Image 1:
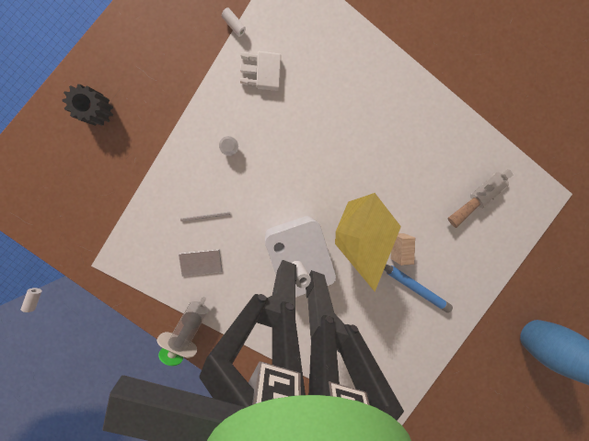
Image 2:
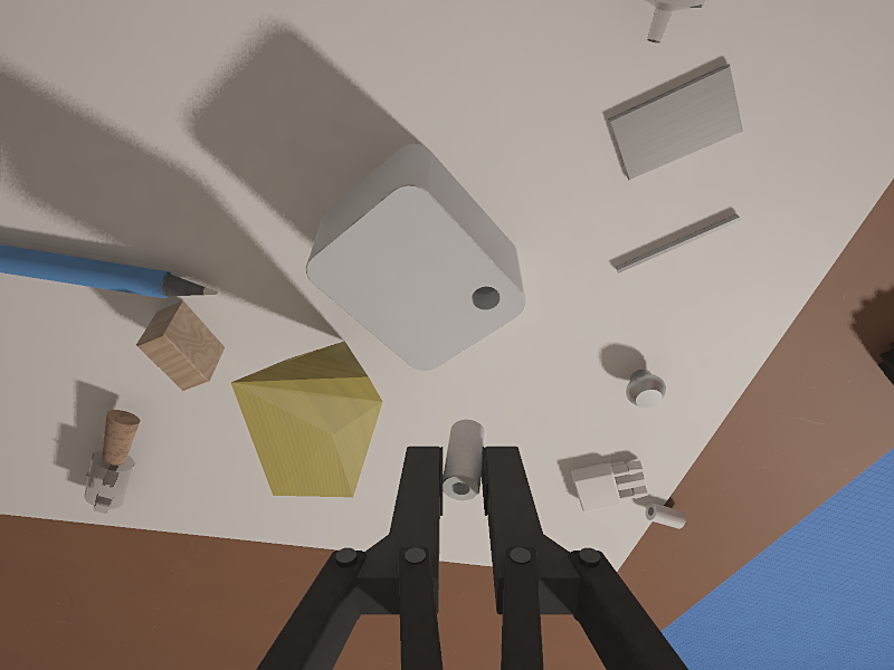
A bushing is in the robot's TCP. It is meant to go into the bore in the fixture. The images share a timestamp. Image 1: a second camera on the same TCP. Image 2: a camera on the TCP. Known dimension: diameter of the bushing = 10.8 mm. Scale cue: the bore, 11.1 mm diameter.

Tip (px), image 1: (296, 267)
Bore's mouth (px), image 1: (279, 247)
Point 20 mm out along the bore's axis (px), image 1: (280, 253)
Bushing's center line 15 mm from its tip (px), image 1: (300, 276)
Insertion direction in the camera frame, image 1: [-0.11, -0.15, 0.98]
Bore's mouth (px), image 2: (485, 298)
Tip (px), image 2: (468, 432)
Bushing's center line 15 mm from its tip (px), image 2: (463, 469)
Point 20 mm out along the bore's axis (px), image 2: (488, 330)
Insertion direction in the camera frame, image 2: [0.00, -0.63, 0.78]
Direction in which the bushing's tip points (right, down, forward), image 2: [0.12, -0.59, 0.80]
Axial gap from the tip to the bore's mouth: 64 mm
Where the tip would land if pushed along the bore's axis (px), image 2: (463, 308)
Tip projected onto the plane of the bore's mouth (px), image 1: (289, 246)

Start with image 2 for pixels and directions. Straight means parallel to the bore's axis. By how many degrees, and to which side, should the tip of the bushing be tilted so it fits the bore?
7° to the left

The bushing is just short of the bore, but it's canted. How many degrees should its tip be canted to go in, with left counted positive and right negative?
+7°

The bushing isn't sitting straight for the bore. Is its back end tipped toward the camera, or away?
Toward

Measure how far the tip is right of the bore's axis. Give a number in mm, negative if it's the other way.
-9

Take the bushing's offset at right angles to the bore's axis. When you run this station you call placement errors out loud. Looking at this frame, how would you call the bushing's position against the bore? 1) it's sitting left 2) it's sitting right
1

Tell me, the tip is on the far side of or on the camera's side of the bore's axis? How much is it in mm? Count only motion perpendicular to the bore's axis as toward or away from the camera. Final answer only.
4 mm to the far side

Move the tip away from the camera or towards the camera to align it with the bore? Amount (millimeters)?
4 mm towards

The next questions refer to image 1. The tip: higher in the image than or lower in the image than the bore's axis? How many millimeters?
1 mm higher

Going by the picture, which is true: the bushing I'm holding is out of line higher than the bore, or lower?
higher
